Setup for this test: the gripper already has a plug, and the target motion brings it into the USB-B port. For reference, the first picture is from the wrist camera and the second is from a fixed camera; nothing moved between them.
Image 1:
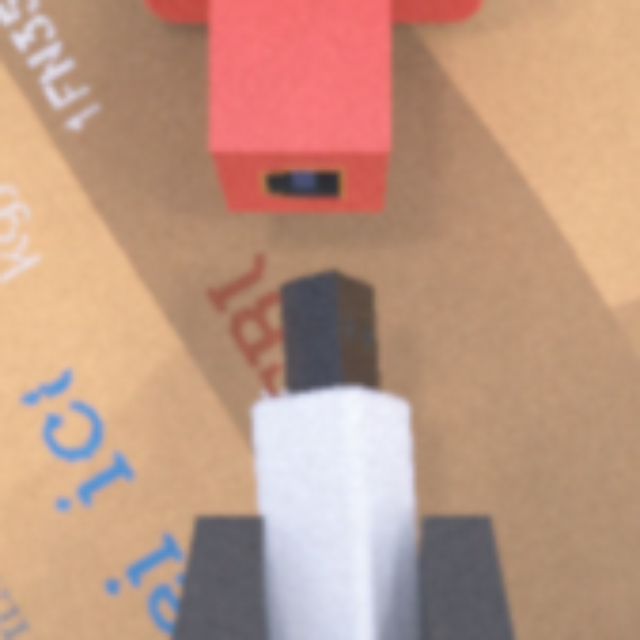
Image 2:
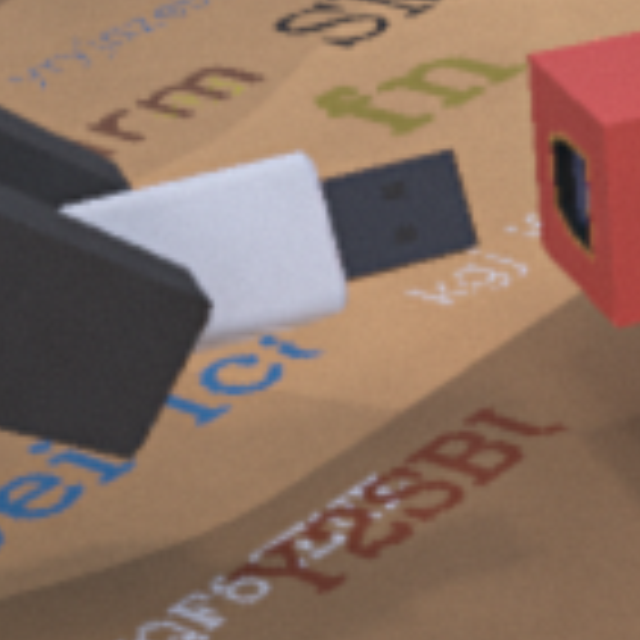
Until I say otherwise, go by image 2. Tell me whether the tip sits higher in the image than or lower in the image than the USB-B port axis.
higher
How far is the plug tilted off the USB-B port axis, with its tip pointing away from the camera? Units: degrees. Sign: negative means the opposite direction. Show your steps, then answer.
Tip at (453, 203)
20 mm back along its center line: (214, 262)
If it were straight, that would be at (209, 256)
The difference has a component of 3.0 px closer to the camera
At about 2.62 px/mm, that's 3.0 / 2.62 = 1.1 mm
Its rear end leans asin(1.1 / 20) = 3° that way, so its tip points farther from the camera
So: 3
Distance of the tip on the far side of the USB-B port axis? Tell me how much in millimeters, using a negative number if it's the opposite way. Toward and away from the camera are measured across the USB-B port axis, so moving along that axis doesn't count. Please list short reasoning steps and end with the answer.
Image 2: tip at (453, 203), USB-B port at (571, 189)
Image 1: tip at (323, 283), USB-B port at (303, 184)
Let g be the gap along the axis, d the offset away from image 2's camera, and s the offset downward in image 2
s ≈ -0.9 mm
In image 2 it looks 9.4 mm out along the axis: 0.95 g + 0.31 d = 9.4
In image 1 it looks 2.1 mm across the axis (right is positive): -0.89 d + 0.46 s = 2.1
Solving: g = 10.8 mm, d = -2.8 mm
So: -2.8
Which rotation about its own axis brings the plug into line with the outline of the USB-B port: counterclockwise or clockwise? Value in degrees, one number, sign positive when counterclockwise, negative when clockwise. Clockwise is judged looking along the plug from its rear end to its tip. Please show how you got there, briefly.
Across its tip, its midline runs from (440, 154) to (466, 251)
Matched to the USB-B port, that would run from (449, 157) to (457, 248)
So it's rolled about 30° counterclockwise
So: -30
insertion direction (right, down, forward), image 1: [0.00, -1.00, 0.01]
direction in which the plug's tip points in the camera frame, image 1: [-0.06, -1.00, 0.01]
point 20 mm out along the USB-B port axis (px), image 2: (336, 240)
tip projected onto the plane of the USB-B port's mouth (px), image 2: (579, 175)
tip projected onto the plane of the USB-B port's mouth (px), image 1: (324, 176)
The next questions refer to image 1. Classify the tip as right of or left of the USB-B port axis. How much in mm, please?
right, 2.1 mm
